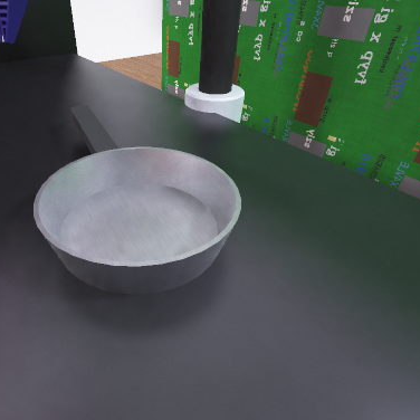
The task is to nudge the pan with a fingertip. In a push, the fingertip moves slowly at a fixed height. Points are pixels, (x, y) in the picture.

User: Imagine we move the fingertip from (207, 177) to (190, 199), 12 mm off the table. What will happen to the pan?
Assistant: It slides, and turns clockwise by about 10° (seen from above).
